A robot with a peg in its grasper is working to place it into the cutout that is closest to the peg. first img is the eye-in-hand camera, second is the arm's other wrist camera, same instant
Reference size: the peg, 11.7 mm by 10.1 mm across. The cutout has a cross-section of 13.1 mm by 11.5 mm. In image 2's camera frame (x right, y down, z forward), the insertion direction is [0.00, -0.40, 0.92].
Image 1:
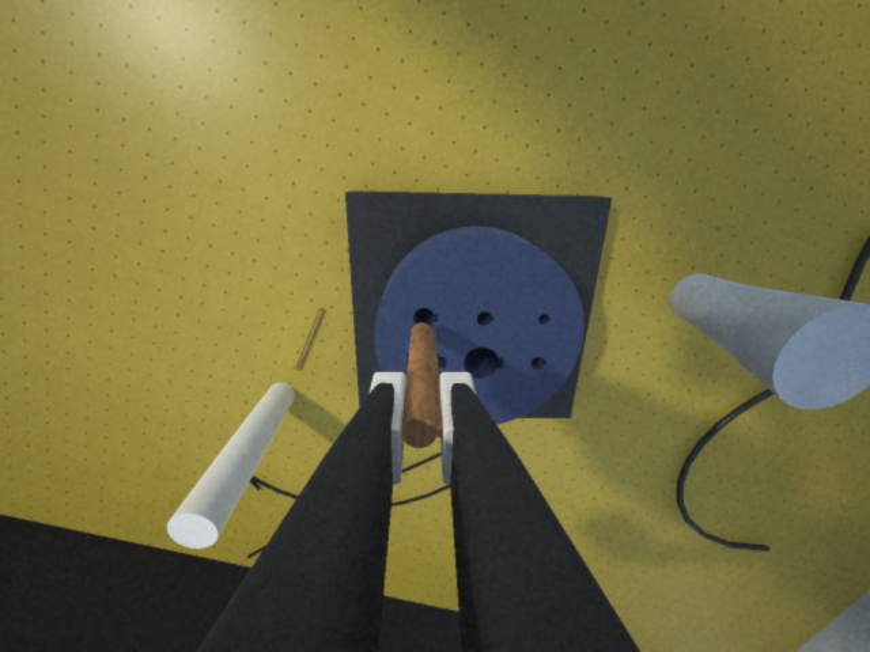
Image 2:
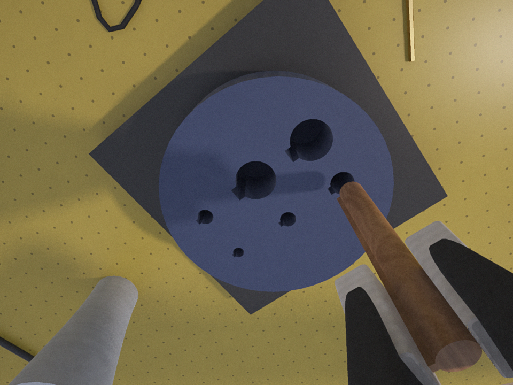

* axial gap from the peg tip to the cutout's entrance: 15 mm
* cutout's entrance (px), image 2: (342, 183)
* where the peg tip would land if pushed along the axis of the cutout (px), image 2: (342, 179)
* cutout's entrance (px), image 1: (424, 318)

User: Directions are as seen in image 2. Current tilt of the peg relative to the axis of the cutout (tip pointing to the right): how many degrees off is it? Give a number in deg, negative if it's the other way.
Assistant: -1.8

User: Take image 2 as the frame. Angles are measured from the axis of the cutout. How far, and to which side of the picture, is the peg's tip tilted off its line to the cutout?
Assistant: 1.8° to the left

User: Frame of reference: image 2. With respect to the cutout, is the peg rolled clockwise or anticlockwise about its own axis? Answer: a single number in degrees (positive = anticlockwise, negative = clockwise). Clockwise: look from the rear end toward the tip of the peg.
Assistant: 0.0
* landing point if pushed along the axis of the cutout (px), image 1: (421, 321)
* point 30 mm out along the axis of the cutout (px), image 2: (360, 211)
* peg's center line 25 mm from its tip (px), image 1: (421, 352)

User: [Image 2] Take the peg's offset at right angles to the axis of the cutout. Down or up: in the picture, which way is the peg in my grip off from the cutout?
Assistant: up

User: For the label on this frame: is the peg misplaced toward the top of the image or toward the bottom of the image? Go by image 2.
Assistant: Top

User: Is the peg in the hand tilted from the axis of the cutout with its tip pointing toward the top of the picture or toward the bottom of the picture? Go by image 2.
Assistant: up

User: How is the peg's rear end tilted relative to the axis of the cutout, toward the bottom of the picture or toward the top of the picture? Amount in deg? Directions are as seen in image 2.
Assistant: down, 2.3°
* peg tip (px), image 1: (421, 332)
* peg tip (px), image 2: (351, 192)
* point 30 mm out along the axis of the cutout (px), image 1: (424, 341)
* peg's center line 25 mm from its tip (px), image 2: (370, 222)

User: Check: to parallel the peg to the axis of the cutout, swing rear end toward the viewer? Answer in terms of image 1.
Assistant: no
